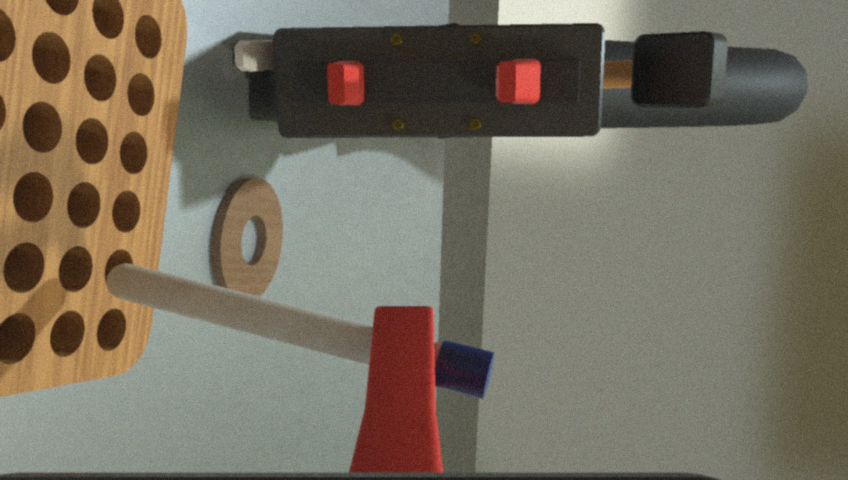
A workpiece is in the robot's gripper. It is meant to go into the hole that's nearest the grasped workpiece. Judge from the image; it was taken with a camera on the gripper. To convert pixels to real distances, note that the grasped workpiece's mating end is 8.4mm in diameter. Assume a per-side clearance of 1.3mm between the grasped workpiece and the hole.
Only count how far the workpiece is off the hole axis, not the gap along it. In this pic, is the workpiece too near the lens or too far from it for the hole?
Too far
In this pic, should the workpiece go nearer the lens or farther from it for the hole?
Nearer
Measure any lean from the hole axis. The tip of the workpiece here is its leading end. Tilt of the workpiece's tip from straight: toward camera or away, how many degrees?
Toward, 5°
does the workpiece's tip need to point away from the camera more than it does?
yes
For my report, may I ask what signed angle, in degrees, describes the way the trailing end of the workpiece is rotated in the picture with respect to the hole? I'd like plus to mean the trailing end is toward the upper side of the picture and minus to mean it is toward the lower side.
-6°
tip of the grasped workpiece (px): (110, 277)
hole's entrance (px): (76, 269)
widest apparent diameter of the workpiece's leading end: 17 px
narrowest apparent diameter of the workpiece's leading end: 10 px
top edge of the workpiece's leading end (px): (112, 269)
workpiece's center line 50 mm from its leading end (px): (310, 329)
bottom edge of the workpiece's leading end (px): (108, 285)
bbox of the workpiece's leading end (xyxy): [105, 269, 115, 285]
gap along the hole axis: 9.1 mm
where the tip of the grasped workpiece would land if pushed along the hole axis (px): (77, 273)
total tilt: 8°
